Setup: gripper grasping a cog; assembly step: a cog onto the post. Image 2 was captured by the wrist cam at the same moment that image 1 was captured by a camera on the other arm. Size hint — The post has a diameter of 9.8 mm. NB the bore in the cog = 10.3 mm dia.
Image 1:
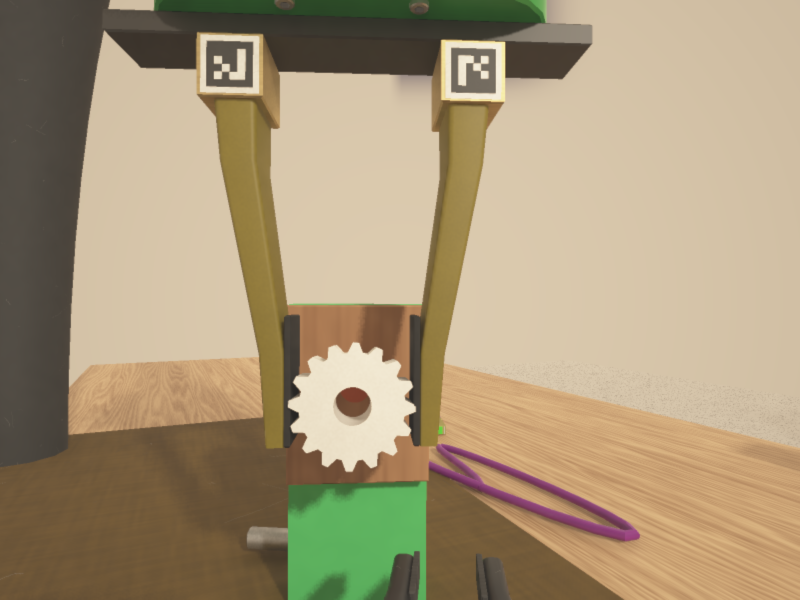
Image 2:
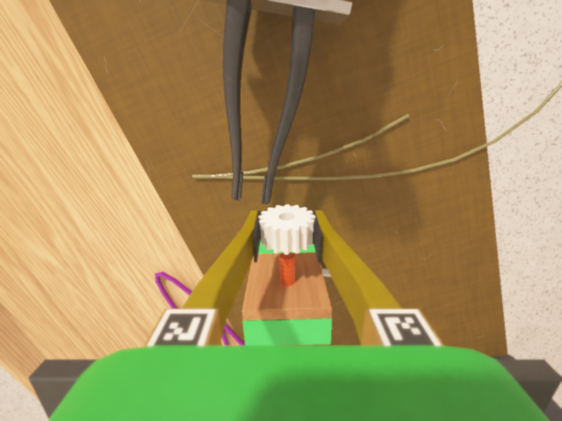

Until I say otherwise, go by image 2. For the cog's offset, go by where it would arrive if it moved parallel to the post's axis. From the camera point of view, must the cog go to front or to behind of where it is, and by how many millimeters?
To front, 1.6 mm
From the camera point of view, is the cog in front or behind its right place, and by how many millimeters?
Behind, 1.6 mm
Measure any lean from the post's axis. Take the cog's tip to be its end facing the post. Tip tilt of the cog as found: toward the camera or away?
As found, the tip is tilted 5.2° away from the camera.
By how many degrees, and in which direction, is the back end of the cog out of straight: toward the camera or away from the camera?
5.2°, toward the camera
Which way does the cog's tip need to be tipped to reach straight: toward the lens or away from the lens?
Toward the lens, by 5.2°.
